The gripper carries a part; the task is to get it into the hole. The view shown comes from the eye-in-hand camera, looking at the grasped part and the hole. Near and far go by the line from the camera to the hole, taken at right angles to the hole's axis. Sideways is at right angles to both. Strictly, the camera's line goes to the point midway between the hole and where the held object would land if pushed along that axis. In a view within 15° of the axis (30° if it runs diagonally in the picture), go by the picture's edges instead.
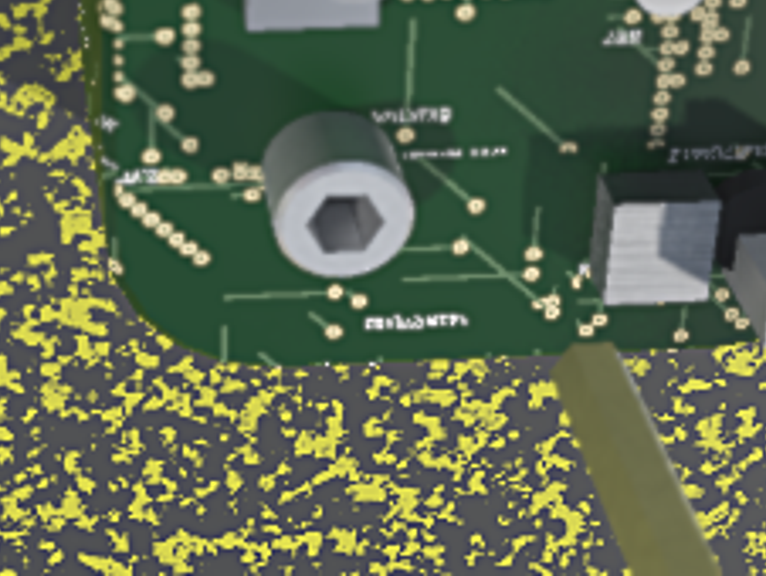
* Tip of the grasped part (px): (587, 367)
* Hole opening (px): (345, 224)
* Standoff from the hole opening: 19.6 mm
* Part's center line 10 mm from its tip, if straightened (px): (646, 503)
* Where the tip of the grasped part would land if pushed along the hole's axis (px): (495, 158)
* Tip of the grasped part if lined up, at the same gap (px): (411, 440)
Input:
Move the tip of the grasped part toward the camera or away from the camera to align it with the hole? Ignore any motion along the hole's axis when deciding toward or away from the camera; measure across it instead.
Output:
Away
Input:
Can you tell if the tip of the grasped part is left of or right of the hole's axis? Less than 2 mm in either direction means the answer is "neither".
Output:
Right
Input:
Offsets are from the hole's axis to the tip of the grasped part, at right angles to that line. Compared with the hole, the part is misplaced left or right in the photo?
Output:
Right
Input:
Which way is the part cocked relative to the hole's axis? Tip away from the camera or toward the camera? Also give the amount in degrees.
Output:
1° toward
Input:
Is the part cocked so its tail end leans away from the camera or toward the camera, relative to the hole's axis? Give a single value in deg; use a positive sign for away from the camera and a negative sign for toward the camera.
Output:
1
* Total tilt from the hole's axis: 1°
